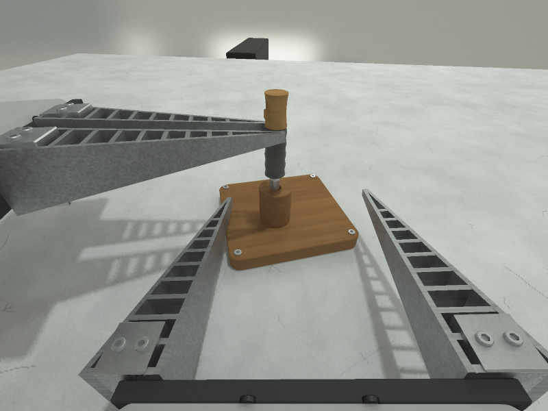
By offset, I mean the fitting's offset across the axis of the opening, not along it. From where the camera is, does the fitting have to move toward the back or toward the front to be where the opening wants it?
back
